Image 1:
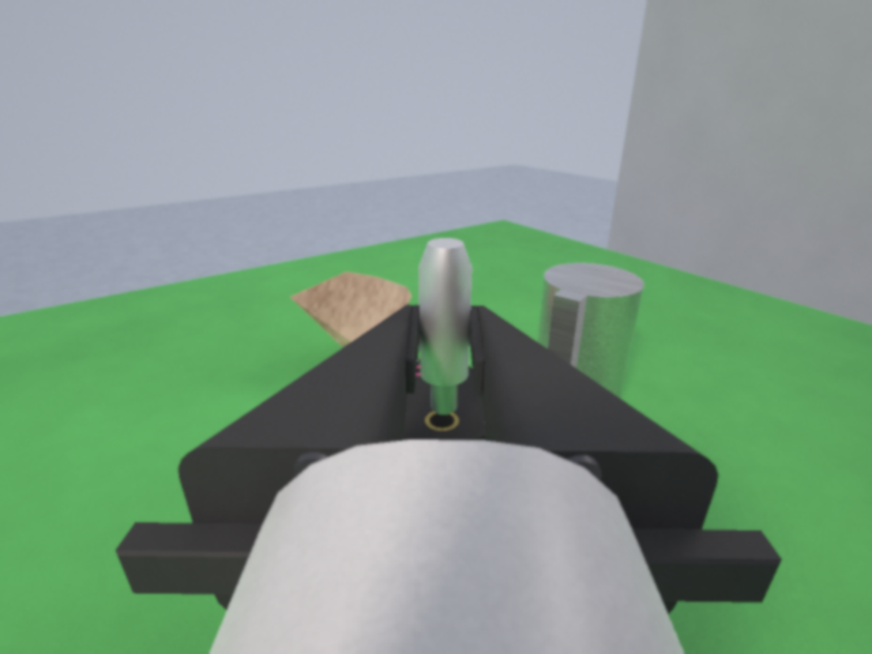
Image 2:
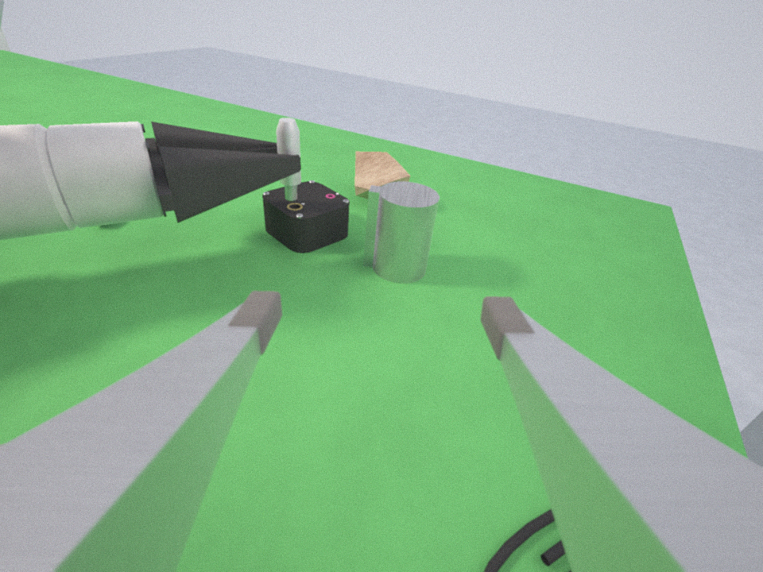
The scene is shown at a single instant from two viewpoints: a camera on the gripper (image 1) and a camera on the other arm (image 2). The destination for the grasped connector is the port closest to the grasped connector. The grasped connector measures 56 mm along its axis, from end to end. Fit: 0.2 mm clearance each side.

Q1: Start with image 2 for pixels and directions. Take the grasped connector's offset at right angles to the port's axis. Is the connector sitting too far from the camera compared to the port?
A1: No

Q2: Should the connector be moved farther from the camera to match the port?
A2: Yes

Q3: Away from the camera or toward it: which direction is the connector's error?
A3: Toward the camera.

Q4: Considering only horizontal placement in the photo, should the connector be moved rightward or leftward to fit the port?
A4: It should be moved rightward.

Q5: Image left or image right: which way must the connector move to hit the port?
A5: Image right
